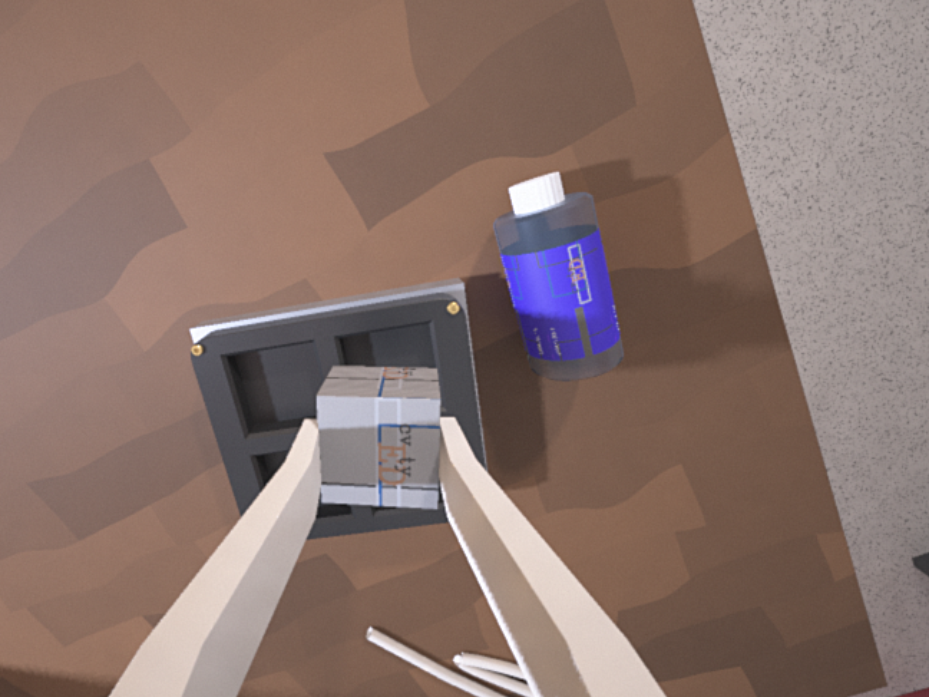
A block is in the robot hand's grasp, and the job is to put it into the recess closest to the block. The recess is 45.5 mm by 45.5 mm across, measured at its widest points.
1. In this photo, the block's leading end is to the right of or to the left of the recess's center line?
left

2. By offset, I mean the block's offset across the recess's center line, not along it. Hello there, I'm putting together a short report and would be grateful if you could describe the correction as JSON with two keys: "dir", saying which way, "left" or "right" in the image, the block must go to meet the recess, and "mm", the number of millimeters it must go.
{"dir": "right", "mm": 2.7}

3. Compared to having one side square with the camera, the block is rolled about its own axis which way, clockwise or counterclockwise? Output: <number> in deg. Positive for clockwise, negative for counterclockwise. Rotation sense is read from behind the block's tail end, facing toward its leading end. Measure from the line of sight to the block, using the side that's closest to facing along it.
-9.5

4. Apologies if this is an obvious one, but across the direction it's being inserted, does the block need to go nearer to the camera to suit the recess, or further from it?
further

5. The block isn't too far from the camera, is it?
No, it isn't.

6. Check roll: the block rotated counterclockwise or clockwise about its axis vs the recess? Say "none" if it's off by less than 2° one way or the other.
clockwise

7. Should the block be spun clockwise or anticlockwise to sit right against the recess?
anticlockwise

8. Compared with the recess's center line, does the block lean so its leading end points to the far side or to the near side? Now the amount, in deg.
far side, 2.1°

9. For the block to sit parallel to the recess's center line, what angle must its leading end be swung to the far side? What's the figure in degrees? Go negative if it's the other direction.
-2.1

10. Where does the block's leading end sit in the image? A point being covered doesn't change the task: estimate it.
(385, 414)

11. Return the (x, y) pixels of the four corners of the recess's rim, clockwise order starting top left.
(338, 339), (429, 324), (442, 408), (355, 420)

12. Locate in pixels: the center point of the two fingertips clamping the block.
(380, 444)

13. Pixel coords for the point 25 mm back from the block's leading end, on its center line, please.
(379, 448)

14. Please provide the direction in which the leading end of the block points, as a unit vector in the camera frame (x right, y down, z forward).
[0.10, -0.23, 0.97]

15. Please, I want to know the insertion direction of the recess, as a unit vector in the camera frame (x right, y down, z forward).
[0.04, -0.27, 0.96]

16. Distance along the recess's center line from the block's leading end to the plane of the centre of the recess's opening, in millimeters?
44.9 mm

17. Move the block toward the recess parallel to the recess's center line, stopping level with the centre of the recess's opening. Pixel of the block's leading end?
(386, 369)

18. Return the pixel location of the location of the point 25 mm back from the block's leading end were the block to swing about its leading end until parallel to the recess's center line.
(384, 451)
